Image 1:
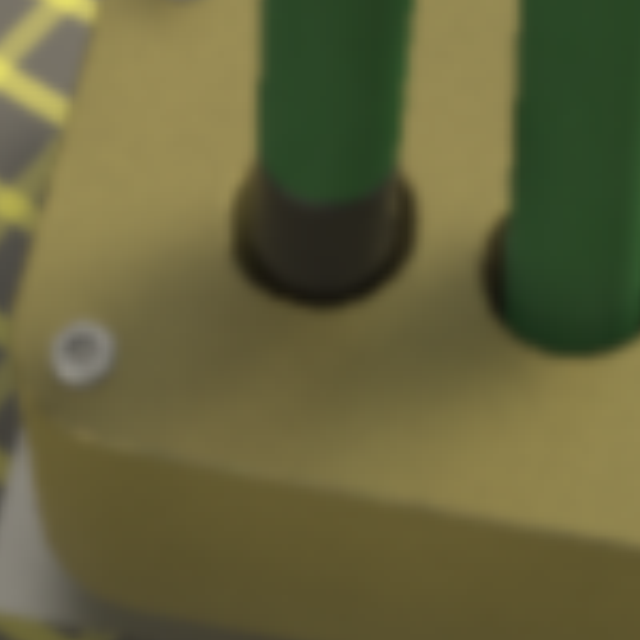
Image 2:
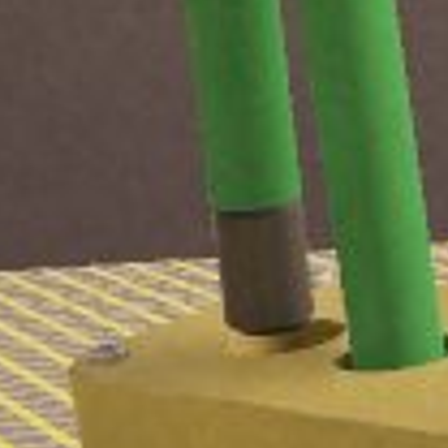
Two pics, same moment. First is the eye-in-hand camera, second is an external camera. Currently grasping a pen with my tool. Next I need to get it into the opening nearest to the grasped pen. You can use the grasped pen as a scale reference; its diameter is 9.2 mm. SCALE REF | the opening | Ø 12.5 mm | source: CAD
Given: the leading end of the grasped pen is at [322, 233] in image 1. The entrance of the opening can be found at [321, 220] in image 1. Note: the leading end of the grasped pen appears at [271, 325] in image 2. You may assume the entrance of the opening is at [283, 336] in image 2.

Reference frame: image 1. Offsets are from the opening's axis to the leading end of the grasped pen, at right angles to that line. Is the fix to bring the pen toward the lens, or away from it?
Away from the lens, 1.8 mm.
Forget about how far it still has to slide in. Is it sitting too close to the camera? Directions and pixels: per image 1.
Yes
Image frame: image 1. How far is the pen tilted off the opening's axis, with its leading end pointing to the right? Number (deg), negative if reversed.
-2
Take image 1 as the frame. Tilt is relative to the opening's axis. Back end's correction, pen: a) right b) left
b
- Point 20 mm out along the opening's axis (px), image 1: [317, 73]
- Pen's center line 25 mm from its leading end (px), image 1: [334, 46]
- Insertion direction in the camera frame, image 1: [0.00, 0.60, 0.80]
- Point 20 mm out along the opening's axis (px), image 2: [254, 148]
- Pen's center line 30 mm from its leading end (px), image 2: [236, 38]
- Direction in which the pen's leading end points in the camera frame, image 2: [0.09, 0.96, 0.25]
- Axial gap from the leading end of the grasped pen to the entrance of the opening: 1.7 mm
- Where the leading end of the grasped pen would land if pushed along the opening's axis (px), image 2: [273, 342]
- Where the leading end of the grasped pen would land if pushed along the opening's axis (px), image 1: [322, 245]
